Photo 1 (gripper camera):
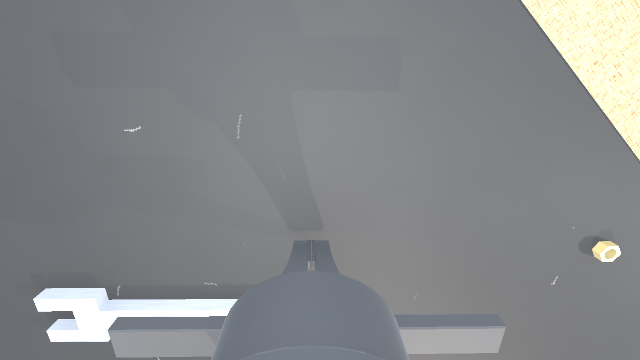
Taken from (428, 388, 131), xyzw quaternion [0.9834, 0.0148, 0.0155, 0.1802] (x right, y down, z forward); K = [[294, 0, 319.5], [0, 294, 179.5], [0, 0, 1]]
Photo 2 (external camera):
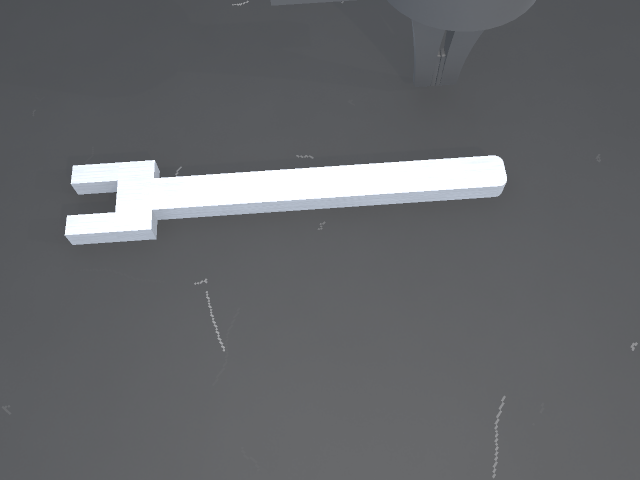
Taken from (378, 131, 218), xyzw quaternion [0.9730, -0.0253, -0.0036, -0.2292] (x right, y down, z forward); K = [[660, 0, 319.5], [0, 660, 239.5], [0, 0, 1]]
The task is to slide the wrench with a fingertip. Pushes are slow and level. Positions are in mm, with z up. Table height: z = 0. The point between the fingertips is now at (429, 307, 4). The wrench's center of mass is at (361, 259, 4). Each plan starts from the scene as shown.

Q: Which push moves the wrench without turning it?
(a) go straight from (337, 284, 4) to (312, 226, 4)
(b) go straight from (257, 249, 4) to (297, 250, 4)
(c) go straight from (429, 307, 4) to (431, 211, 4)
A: (b)

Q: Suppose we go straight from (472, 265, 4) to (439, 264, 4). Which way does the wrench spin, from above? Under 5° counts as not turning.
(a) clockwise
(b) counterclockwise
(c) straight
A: c

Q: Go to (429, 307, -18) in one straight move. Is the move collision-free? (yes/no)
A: no

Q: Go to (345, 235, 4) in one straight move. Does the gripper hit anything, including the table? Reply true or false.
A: true
